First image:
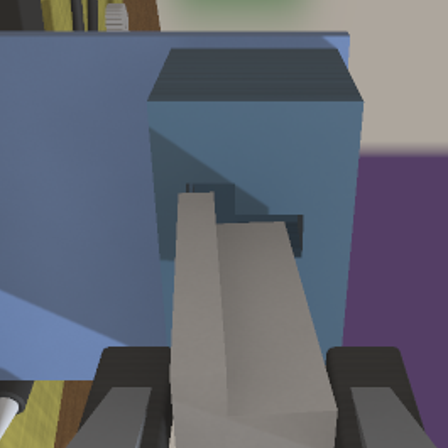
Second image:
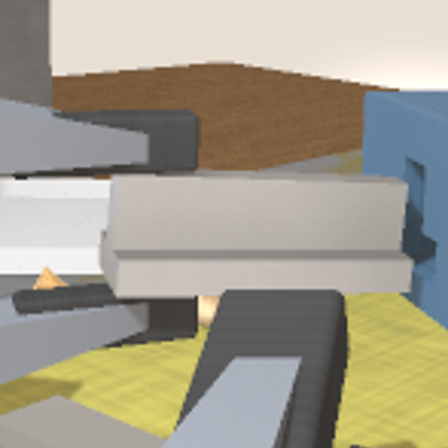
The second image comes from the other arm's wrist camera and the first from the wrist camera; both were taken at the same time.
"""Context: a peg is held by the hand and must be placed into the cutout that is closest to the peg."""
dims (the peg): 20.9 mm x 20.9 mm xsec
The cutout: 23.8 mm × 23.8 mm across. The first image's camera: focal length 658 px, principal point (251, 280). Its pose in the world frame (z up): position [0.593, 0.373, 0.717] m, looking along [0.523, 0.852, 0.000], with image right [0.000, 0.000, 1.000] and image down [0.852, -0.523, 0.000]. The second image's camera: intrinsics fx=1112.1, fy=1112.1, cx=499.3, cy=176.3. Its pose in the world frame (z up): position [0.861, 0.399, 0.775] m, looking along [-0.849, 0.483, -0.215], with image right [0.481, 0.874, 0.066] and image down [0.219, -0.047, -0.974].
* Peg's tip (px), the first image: (232, 239)
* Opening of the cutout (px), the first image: (245, 236)
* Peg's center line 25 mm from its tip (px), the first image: (240, 304)
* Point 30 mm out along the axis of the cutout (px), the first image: (244, 318)
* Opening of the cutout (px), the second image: (412, 217)
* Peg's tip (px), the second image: (395, 229)
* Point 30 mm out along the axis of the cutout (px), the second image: (272, 227)
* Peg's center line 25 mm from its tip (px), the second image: (279, 227)
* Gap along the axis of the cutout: 0.0033 m
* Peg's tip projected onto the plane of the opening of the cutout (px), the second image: (409, 228)
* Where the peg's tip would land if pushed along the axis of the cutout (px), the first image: (233, 232)

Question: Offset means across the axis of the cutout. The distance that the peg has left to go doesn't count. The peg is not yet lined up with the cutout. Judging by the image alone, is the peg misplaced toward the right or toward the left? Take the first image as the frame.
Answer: Toward the left

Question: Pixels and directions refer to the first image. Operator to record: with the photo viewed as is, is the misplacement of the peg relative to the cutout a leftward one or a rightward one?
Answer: Leftward

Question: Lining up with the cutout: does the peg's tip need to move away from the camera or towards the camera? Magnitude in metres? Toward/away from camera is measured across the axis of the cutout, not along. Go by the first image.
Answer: 0.0009 m away

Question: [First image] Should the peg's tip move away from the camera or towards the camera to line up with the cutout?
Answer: Away

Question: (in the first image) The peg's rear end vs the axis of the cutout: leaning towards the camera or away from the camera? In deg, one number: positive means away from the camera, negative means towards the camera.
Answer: -1.6

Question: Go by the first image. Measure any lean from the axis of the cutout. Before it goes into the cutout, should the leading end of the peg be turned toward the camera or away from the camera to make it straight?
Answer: toward

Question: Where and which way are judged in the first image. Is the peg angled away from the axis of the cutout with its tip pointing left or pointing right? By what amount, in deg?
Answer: 4.4 degrees left

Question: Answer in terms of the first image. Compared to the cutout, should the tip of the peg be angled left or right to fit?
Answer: Right.

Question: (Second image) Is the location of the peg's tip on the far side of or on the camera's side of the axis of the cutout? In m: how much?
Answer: 0.0017 m to the far side

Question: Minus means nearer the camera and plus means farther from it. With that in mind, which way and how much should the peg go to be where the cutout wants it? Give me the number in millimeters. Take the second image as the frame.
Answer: -1.7 mm
